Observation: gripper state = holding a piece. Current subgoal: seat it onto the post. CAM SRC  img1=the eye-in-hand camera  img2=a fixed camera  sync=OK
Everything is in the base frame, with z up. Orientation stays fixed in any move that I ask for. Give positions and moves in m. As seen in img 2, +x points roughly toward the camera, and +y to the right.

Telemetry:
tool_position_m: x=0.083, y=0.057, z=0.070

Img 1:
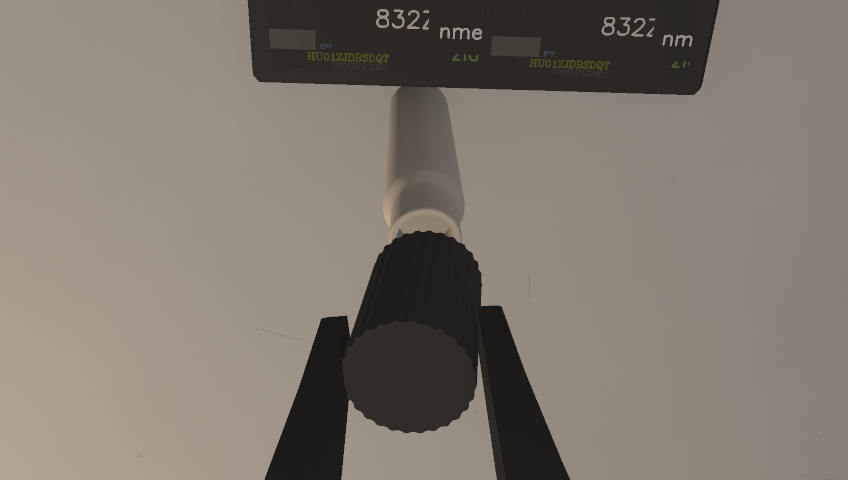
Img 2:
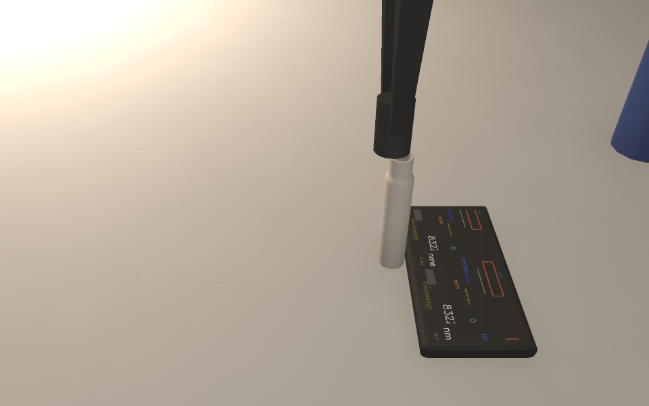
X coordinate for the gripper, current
0.083

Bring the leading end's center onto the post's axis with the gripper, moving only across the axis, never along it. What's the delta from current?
x=-0.001, y=0.006, z=0.000

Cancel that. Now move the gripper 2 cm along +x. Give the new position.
x=0.103, y=0.057, z=0.070
